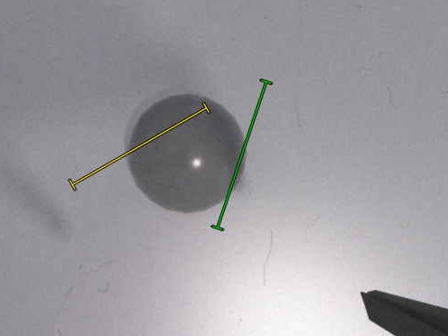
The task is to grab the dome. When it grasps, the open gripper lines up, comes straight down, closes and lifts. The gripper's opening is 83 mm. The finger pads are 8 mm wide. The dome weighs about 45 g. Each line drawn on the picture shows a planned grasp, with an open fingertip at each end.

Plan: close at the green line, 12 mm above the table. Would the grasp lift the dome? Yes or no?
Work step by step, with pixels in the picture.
Open fingertips: (217, 227) and (266, 81)
Way in: clear.
The fingers overlap it by 11 mm from their tips.
They only catch its edge, so the first finger pushes it aside.
Answer: No
